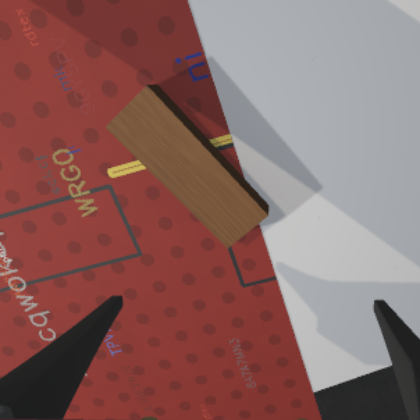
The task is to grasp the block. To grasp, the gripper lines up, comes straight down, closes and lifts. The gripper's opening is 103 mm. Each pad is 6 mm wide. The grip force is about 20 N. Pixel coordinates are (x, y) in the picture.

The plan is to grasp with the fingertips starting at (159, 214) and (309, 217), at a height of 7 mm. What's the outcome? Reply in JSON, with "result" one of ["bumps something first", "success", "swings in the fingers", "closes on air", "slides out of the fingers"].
{"result": "slides out of the fingers"}
